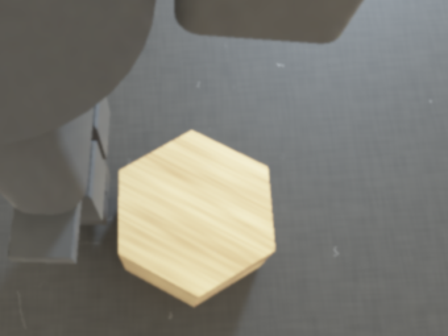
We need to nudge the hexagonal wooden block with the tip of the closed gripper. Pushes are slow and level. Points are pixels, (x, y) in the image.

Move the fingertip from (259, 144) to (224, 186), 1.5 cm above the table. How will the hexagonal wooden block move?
It slides along with almost no turn.
